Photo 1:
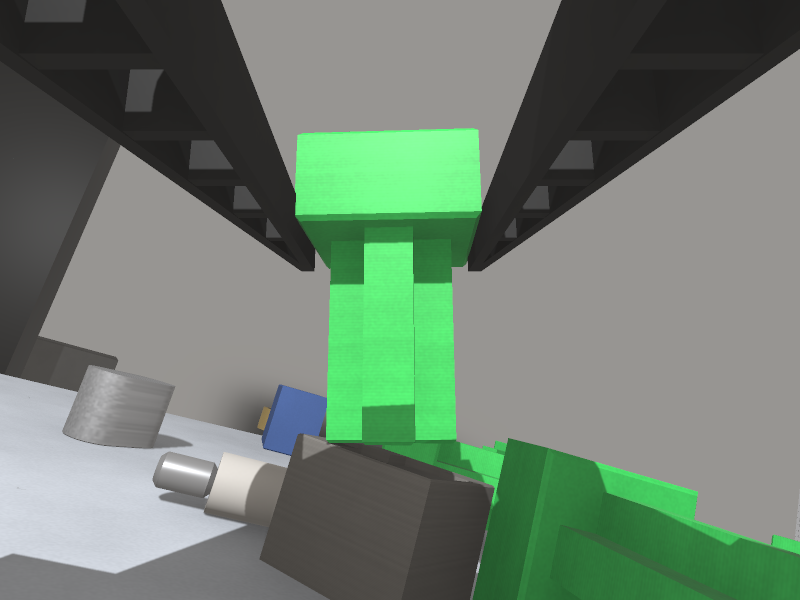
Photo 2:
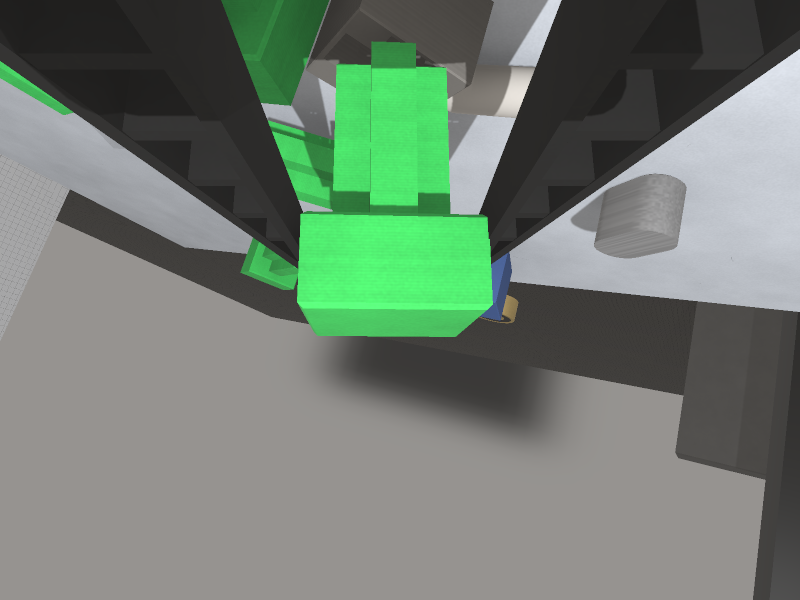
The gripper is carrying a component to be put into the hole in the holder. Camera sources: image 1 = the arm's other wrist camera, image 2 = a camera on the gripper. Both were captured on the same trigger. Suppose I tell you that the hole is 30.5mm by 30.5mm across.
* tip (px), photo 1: (392, 442)
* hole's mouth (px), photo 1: (400, 460)
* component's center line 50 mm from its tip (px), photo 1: (391, 221)
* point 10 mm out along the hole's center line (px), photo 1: (411, 415)
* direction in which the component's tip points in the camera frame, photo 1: [0.00, 0.97, -0.23]
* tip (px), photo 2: (390, 76)
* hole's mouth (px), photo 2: (384, 78)
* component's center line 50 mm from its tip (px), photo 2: (390, 267)
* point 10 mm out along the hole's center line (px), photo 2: (373, 110)
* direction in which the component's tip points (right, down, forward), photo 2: [0.00, -0.97, 0.23]
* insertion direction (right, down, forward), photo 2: [0.27, -0.93, 0.23]
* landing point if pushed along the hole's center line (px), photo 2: (394, 64)
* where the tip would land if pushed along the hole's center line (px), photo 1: (387, 459)
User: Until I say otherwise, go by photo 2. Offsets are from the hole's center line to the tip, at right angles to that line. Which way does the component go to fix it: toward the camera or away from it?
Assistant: Away from the camera, 7 mm.
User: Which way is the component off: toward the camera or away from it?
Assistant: Toward the camera, 7 mm.
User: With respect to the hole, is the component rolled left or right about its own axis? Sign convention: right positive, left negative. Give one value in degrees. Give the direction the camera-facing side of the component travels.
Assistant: -28
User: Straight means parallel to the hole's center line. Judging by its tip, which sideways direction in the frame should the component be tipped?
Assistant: Right
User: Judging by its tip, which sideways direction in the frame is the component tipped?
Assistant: Left
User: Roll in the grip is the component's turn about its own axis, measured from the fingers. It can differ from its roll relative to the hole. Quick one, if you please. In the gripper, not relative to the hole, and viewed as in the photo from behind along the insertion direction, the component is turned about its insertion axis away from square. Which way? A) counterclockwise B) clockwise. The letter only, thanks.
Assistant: B
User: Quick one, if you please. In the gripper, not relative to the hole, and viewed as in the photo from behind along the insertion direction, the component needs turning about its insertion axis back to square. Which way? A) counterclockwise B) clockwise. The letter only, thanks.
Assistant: A
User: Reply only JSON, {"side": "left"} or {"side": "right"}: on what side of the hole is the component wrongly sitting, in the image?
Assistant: {"side": "right"}
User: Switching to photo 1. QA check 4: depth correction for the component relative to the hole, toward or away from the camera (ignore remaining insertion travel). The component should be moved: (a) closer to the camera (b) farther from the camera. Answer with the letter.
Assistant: b
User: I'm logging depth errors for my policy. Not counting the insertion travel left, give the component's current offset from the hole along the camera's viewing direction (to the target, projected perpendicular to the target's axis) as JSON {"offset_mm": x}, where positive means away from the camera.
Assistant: {"offset_mm": -7}
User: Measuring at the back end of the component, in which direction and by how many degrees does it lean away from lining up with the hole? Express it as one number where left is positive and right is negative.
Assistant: +16°
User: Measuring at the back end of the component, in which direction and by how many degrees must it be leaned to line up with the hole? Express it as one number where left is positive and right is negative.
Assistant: -16°
